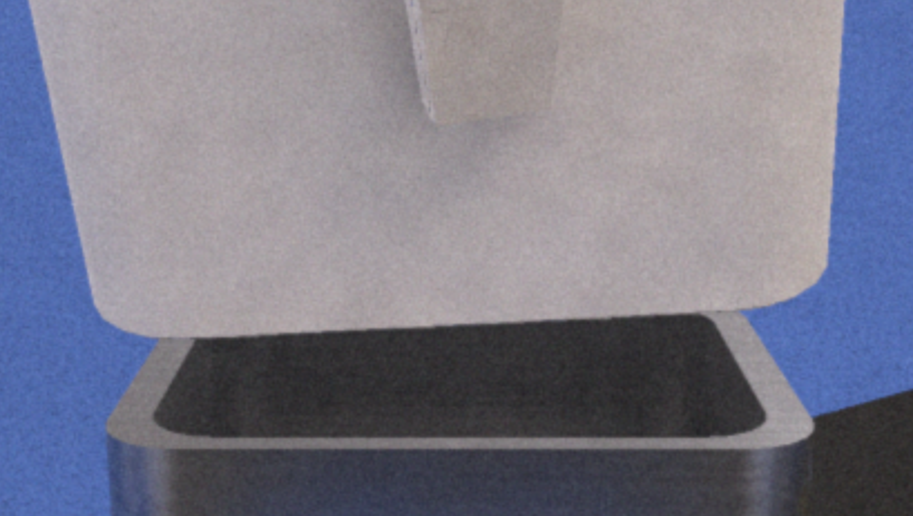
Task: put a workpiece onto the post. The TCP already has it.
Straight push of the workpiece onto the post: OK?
No. Tilt the workpiece's rear end 4 deg right and 15 deg farther from the camera, pivoting on its leading end. Shift the workpiece 8.2 mm closer to the camera. Then guide it straight on.
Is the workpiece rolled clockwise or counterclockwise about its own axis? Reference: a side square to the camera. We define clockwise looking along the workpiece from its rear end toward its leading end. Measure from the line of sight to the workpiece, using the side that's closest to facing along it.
Clockwise
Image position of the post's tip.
[459, 363]
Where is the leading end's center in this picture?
[459, 189]
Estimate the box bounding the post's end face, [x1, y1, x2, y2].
[88, 299, 831, 449]
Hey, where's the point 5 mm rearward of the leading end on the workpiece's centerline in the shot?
[455, 138]
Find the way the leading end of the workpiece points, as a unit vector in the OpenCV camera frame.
[0.06, 0.85, 0.53]
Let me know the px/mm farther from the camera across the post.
3.4
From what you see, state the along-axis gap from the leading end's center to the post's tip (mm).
13.6 mm
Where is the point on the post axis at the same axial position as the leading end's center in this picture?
[459, 208]
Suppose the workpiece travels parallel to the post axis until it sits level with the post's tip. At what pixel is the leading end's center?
[459, 337]
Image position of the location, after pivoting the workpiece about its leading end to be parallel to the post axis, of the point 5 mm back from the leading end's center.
[459, 133]
